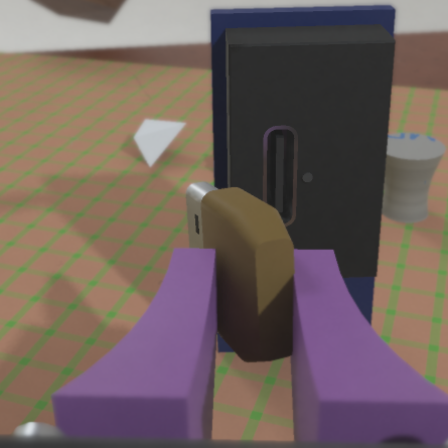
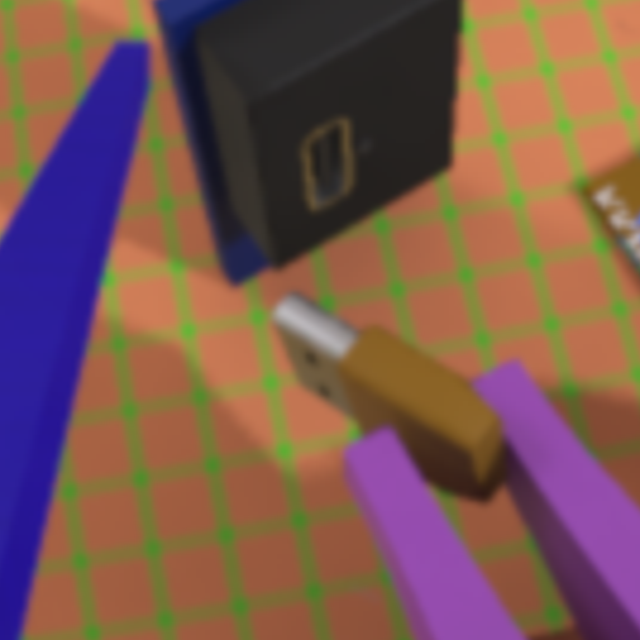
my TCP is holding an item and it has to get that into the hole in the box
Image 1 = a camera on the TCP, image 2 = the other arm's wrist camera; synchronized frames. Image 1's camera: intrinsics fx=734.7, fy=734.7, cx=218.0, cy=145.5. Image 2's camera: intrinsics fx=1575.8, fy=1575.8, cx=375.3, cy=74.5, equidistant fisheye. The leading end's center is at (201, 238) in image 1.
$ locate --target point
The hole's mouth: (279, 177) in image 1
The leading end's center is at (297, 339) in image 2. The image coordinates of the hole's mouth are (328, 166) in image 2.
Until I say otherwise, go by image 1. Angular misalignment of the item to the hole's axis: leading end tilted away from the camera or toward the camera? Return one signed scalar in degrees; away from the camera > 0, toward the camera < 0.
+10

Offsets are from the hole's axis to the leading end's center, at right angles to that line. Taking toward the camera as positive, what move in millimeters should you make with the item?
1.1 mm

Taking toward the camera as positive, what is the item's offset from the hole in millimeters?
-1.1 mm
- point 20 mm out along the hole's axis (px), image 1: (292, 228)
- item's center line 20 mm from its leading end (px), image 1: (247, 275)
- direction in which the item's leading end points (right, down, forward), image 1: [-0.36, -0.17, 0.92]
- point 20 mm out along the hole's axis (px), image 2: (412, 284)
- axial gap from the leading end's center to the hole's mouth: 0.0173 m
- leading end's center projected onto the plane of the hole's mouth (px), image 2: (227, 235)
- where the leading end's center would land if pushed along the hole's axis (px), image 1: (200, 193)
